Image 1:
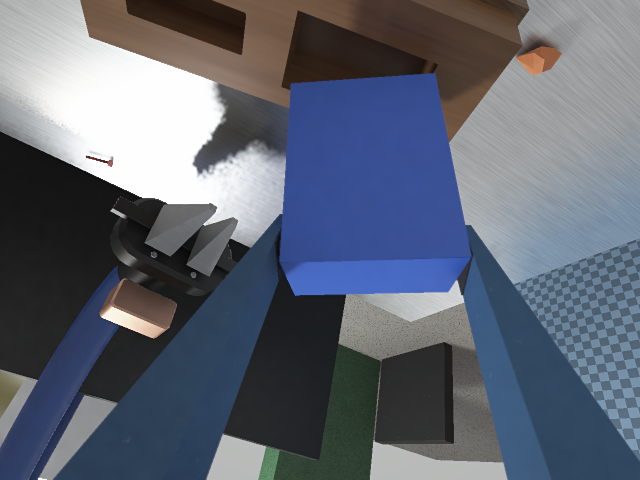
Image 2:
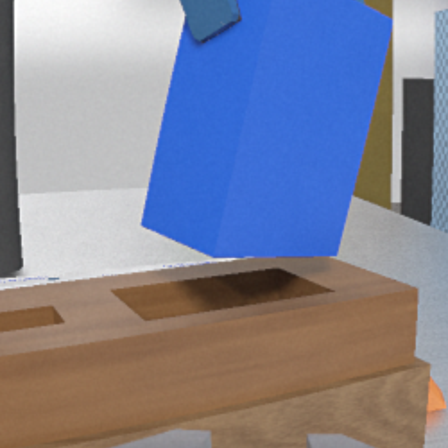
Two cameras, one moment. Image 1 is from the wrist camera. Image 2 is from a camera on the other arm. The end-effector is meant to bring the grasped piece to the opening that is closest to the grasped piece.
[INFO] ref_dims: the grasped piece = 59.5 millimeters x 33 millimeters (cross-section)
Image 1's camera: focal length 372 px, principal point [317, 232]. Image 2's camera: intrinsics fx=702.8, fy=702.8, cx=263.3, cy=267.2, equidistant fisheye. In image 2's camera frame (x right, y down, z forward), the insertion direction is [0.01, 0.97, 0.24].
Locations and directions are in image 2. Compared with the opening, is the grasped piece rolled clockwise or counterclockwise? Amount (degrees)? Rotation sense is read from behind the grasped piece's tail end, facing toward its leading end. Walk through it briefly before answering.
Across its leading end, its midline runs from [208, 228] to [281, 257]
Matched to the opening, that would run from [222, 229] to [267, 256]
So it's rolled about 20° counterclockwise
=> counterclockwise, 20 degrees
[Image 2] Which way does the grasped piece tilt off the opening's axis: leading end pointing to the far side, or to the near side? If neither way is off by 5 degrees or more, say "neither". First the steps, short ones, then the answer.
If it were straight, the grasped piece would be seen about 78° from end-on
It's seen about 79° from end-on
Its tail end leans 79 - 78 = 1° to the far side, so its leading end points to the near side
=> neither
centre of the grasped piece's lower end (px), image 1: [361, 108]
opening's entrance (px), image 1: [354, 76]
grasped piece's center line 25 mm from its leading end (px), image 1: [364, 151]
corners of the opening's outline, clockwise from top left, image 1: [297, 10], [438, 64], [400, 130], [281, 87]
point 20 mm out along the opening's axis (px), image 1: [348, 101]
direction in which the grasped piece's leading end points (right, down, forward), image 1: [0.01, -0.88, 0.47]
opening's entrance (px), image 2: [220, 290]
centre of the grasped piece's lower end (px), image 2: [243, 241]
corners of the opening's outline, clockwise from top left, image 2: [108, 289], [278, 267], [335, 291], [145, 321]
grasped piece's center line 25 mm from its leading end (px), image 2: [260, 166]
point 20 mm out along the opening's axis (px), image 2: [219, 230]
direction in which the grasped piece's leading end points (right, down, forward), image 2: [-0.22, 0.95, 0.21]
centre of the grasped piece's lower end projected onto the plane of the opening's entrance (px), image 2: [244, 290]
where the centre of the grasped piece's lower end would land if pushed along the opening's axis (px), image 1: [365, 87]
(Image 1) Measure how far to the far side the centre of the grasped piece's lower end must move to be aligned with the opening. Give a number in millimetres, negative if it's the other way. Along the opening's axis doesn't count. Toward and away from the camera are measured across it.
-4.6
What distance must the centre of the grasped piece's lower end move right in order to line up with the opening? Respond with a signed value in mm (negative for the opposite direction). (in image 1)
-6.3
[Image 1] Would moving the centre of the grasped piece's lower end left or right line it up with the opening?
left
